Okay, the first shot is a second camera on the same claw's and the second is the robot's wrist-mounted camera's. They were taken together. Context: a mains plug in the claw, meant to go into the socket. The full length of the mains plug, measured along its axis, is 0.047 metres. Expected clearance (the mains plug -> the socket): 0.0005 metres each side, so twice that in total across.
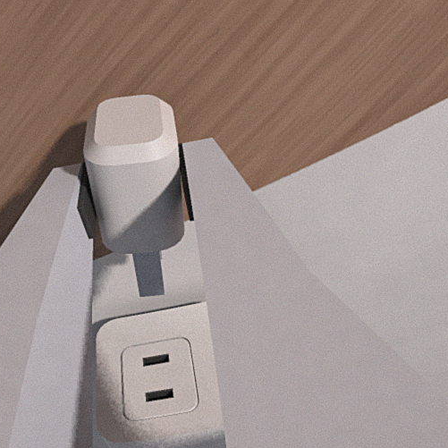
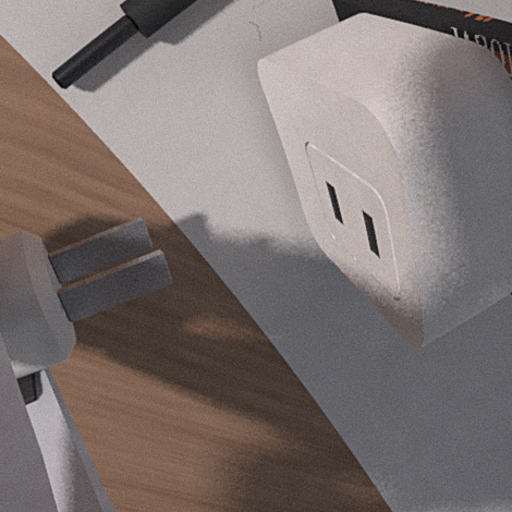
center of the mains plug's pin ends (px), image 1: (151, 276)

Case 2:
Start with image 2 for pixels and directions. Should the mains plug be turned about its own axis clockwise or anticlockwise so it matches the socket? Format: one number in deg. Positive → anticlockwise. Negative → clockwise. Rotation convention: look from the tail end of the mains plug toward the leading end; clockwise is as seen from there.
2

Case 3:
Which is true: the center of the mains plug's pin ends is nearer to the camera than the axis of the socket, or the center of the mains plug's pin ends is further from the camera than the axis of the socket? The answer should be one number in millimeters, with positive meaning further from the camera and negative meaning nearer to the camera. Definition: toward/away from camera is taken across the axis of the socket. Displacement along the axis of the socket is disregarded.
5.5

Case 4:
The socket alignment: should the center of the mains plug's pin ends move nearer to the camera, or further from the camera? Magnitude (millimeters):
nearer, 5.5 mm
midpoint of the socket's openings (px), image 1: (157, 377)

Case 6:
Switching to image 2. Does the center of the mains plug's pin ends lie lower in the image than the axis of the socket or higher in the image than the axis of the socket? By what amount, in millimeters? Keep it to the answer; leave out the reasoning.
higher, 10.3 mm
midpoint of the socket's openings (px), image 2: (352, 217)
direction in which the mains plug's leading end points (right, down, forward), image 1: [0.11, 0.83, 0.54]
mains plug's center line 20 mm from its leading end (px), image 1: (143, 219)
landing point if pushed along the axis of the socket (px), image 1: (172, 346)
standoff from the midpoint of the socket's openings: 32.8 mm
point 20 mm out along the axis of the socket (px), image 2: (252, 268)

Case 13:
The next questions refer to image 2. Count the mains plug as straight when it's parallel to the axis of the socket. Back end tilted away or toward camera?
toward
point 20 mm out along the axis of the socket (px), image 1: (143, 339)
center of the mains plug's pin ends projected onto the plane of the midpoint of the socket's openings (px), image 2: (317, 168)
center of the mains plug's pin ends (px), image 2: (157, 248)

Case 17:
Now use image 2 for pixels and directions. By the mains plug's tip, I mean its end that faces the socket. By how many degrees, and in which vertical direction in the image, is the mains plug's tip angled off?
4° down
